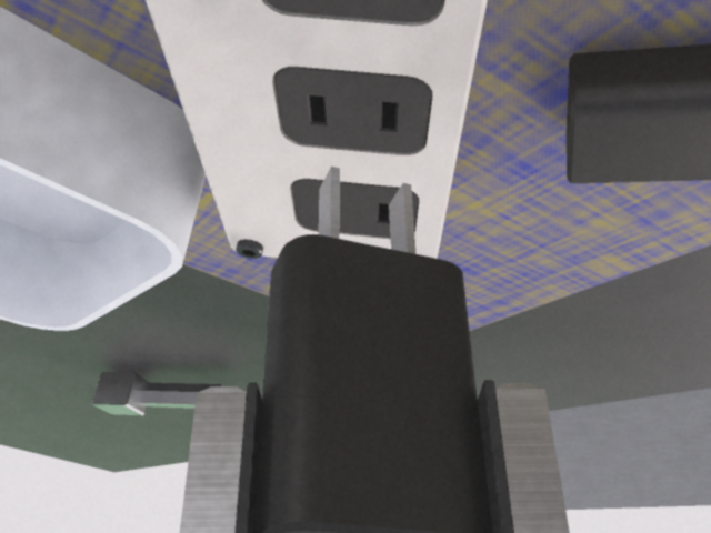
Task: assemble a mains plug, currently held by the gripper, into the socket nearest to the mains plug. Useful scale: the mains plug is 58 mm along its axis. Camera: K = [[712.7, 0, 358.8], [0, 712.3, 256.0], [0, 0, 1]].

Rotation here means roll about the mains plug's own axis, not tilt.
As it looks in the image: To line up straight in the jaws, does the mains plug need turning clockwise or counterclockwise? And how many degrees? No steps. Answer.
counterclockwise, 20°

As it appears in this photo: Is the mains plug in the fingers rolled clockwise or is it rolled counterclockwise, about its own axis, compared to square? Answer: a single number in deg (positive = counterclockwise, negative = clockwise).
-20
